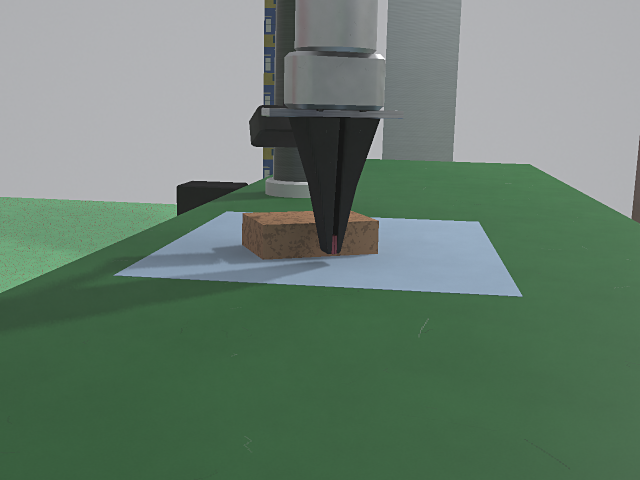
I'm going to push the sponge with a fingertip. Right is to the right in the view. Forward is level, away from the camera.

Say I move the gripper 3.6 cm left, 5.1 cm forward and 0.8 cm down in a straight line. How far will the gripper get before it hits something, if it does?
About 1.2 cm
